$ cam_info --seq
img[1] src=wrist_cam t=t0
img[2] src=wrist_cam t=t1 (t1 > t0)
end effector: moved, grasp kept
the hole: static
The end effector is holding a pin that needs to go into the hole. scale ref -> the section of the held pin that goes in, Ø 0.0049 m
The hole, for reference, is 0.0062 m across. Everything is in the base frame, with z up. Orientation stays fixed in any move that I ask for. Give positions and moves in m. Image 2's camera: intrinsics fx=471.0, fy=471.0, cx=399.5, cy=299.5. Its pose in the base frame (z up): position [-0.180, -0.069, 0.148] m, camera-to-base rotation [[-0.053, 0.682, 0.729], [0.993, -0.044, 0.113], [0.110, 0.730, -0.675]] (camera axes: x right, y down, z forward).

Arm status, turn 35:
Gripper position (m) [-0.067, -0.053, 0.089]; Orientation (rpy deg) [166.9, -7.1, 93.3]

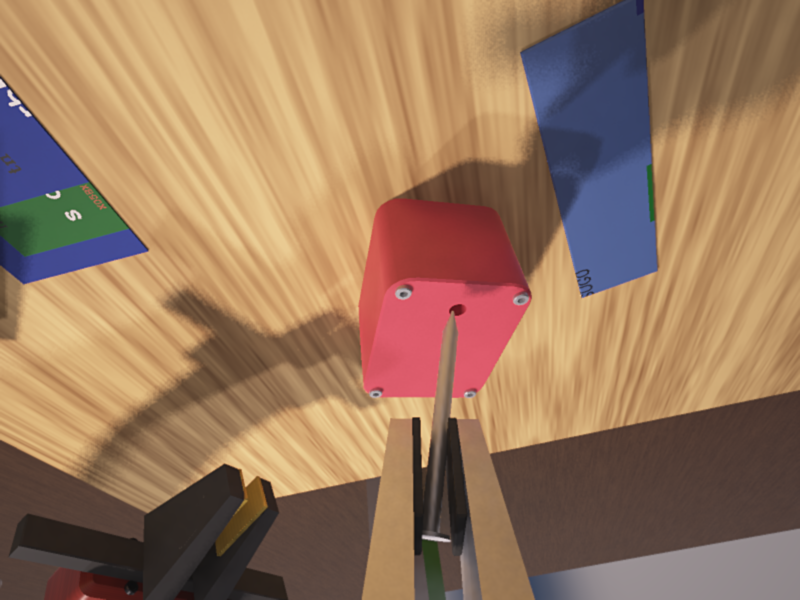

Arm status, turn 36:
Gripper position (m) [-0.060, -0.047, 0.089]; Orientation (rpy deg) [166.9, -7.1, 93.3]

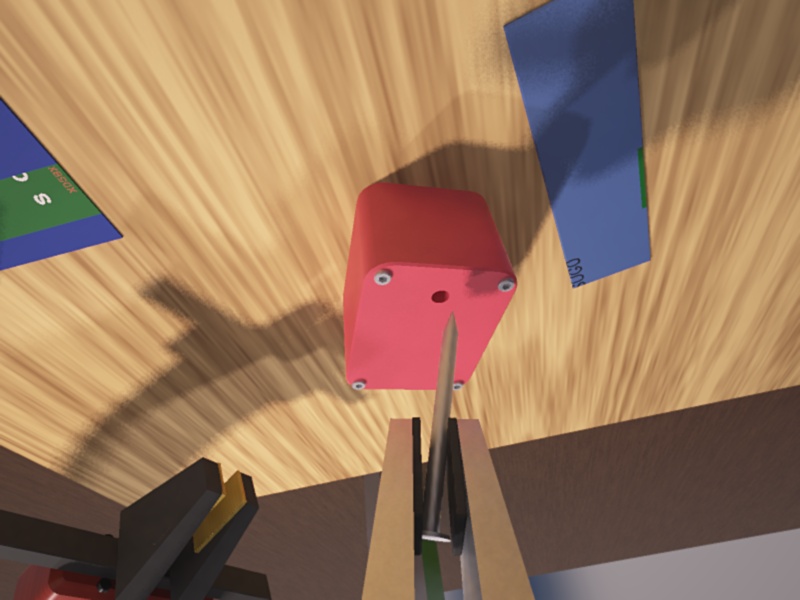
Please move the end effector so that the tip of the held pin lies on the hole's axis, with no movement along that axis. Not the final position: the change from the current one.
[0.002, -0.002, 0.000]

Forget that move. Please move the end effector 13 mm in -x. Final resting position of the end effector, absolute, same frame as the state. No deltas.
[-0.073, -0.047, 0.089]
